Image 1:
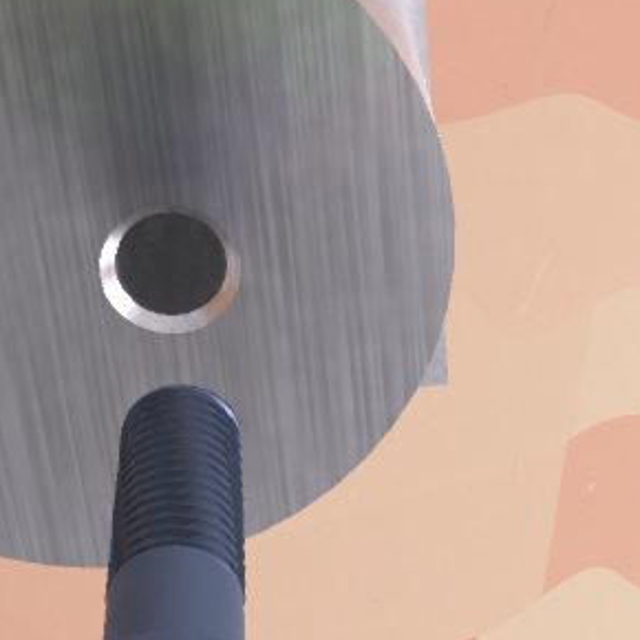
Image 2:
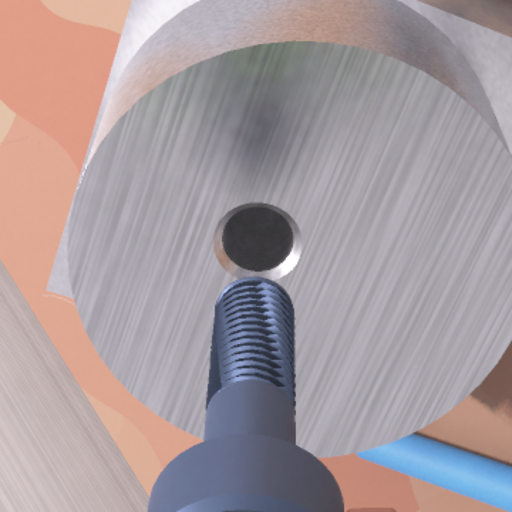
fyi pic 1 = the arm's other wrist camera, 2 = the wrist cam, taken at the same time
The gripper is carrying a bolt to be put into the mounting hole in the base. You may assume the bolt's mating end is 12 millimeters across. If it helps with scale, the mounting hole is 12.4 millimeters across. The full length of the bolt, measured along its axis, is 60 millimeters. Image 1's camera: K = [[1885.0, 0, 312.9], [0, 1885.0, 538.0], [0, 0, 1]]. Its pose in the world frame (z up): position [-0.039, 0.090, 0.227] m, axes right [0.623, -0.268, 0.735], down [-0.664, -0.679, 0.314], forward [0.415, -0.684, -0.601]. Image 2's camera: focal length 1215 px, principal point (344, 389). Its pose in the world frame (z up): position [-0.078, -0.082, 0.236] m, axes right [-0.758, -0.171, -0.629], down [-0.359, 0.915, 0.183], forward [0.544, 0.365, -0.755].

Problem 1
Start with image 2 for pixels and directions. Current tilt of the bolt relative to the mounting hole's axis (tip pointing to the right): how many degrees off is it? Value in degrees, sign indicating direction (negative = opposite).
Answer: 0
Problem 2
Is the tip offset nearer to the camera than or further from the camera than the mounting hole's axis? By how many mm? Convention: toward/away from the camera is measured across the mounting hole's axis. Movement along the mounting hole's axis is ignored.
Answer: nearer, 3.8 mm
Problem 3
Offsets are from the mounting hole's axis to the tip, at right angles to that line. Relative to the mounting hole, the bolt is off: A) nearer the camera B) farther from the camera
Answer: A
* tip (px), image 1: (181, 435)
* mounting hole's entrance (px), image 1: (170, 270)
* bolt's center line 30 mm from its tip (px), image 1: (175, 614)
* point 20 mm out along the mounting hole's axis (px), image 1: (166, 355)
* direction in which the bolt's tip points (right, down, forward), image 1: [-0.04, -0.55, 0.84]
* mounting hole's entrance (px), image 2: (257, 243)
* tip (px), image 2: (254, 309)
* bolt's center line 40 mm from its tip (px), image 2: (248, 471)
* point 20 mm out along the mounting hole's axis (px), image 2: (255, 300)
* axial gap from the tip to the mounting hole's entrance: 29.9 mm
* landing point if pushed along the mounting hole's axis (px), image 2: (258, 223)
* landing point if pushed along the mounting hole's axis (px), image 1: (185, 299)
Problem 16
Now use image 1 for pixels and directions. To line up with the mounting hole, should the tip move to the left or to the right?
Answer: left
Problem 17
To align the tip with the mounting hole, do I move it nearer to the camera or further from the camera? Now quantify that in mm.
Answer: nearer, 3.4 mm
